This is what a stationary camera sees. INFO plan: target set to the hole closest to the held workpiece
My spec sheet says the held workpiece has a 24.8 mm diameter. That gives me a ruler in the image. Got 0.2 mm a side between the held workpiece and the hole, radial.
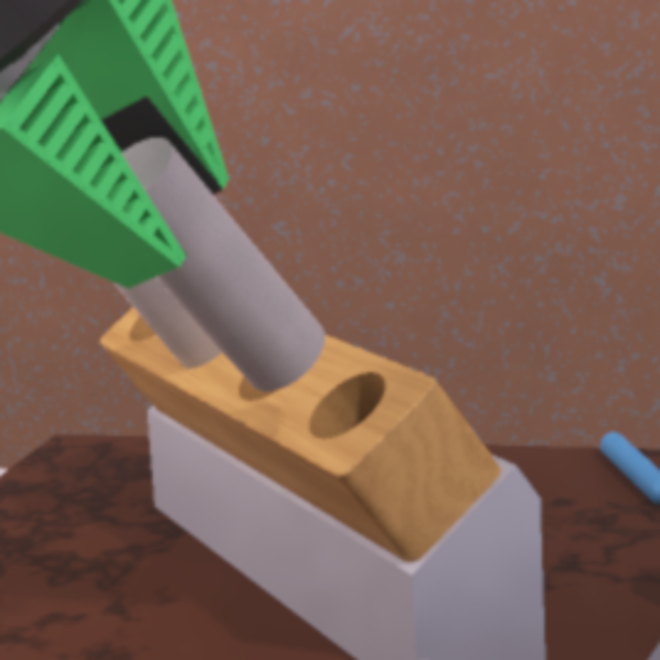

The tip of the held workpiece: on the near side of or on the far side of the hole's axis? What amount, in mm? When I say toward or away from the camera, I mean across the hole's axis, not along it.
3.0 mm to the far side
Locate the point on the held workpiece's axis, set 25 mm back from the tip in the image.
(235, 295)
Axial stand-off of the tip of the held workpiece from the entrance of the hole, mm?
22.0 mm
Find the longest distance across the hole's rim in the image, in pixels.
91
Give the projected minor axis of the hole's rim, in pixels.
44
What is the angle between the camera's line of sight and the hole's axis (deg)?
61
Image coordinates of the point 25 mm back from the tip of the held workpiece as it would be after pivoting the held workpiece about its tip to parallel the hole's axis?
(233, 288)
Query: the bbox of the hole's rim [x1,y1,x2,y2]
[308, 372, 385, 438]
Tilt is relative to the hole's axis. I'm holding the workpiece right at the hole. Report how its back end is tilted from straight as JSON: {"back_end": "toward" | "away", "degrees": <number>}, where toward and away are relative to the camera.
{"back_end": "toward", "degrees": 9}
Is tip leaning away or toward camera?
away
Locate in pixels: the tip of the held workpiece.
(286, 355)
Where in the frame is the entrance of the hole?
(346, 405)
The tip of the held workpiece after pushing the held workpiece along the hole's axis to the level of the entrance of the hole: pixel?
(330, 411)
